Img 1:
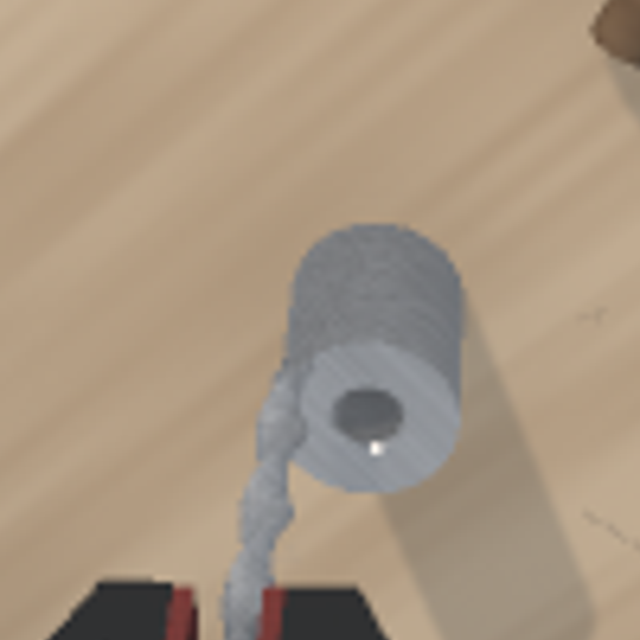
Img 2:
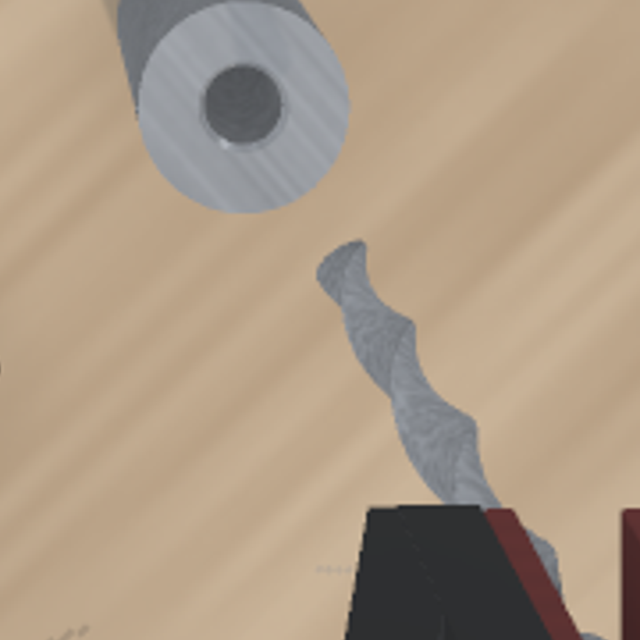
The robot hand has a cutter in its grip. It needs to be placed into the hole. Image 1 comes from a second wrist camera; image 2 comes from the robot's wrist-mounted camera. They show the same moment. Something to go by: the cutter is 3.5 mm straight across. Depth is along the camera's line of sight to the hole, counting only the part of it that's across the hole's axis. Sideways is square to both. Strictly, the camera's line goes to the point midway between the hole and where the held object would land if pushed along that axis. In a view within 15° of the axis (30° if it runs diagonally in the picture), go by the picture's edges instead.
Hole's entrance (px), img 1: [368, 420]
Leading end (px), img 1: [293, 373]
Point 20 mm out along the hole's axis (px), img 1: [354, 598]
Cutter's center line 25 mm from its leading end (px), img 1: [249, 609]
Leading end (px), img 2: [341, 261]
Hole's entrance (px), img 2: [243, 107]
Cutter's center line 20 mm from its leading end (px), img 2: [465, 481]
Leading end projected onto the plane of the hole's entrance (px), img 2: [322, 222]
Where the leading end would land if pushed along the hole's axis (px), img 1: [298, 334]
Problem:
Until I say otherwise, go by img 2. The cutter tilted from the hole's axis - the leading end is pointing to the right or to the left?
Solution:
Left
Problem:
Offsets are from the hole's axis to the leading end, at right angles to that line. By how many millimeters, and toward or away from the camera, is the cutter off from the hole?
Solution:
8.2 mm away from the camera.
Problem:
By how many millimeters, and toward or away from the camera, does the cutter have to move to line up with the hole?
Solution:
8.2 mm toward the camera.
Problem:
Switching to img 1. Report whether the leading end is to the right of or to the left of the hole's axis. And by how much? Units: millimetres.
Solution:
Left, 5.3 mm
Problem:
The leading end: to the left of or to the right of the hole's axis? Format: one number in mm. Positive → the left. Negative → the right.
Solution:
5.3
